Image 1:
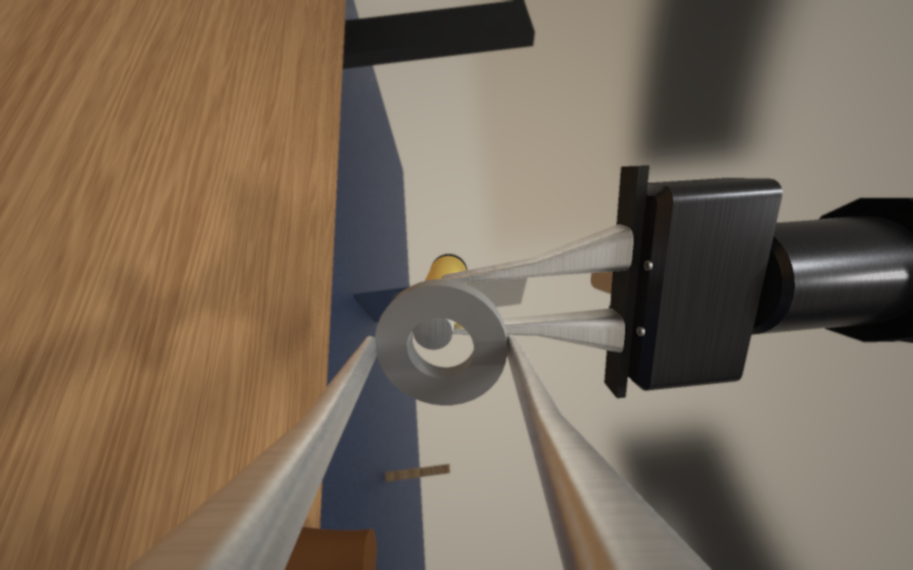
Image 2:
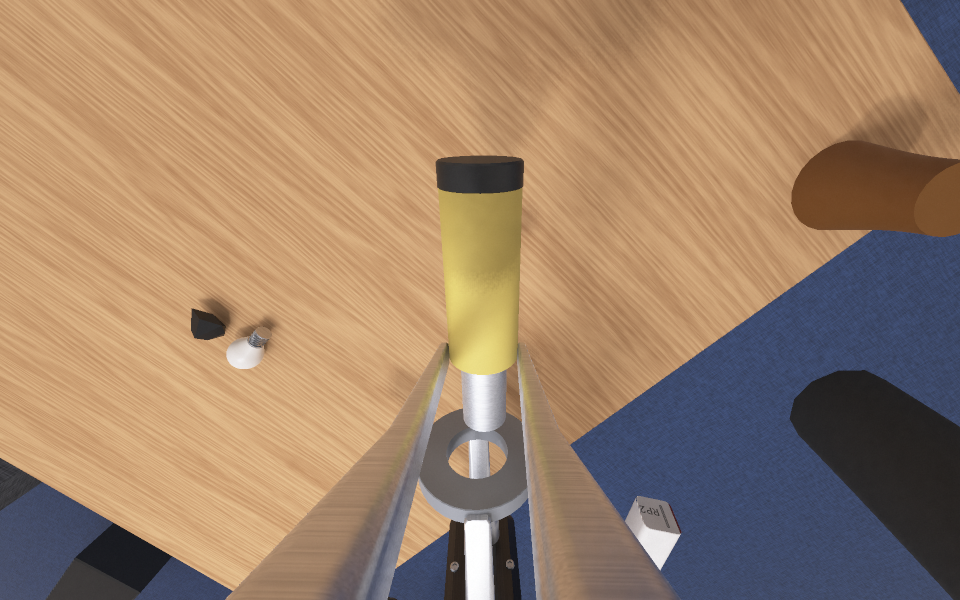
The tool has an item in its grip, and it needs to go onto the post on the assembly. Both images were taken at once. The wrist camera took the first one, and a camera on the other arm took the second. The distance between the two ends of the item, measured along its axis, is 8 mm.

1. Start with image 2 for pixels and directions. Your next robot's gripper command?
Swing the item's rear end 3 degrees closer to the camera, pivoting on its leading end. Move the item 3.3 mm right and 5.8 mm farther from the camera. Then guide it straight on.
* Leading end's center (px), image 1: (443, 339)
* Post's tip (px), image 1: (432, 332)
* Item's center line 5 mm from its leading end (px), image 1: (441, 345)
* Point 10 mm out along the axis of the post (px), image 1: (429, 343)
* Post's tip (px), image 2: (484, 415)
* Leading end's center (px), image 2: (477, 450)
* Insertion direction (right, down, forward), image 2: [-0.01, -0.90, -0.44]
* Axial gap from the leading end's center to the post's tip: 12.9 mm
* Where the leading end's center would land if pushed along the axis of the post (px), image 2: (476, 426)
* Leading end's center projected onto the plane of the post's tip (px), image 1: (446, 325)
